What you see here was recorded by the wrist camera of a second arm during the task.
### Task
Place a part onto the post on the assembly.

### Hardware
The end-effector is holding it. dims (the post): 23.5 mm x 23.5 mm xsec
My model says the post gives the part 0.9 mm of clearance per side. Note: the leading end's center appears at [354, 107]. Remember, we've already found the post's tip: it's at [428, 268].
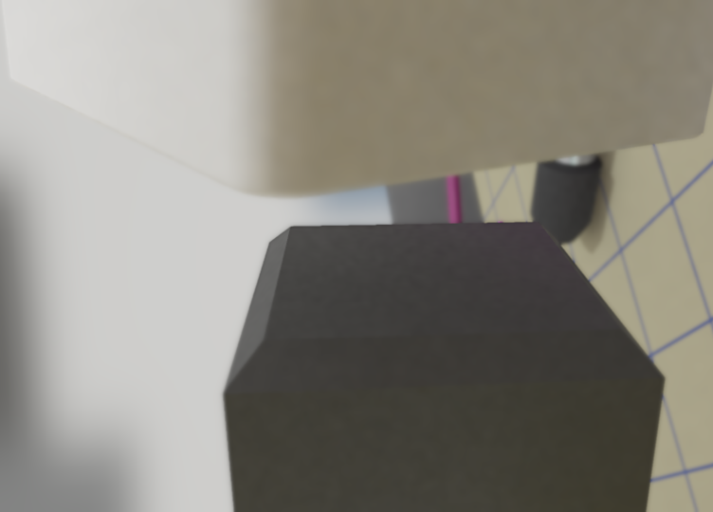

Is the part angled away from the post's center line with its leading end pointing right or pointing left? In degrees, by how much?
3° left
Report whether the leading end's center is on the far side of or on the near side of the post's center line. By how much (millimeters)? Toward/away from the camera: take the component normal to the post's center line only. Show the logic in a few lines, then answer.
Leading end at [354, 107], post at [428, 268]
Gap along the axis ≈ 10.1 mm
Pushed straight on, it lands at [357, 252]
Its miss has a component of 16.0 px to the far side
Scale that way ≈ 5.22 px/mm
Offset = 16.0 / 5.22 = 3.1 mm
Answer: 3.1 mm to the far side
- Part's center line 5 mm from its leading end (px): [357, 27]
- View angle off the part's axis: 81°
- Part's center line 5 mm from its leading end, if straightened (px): [352, 27]
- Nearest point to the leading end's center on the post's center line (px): [430, 115]
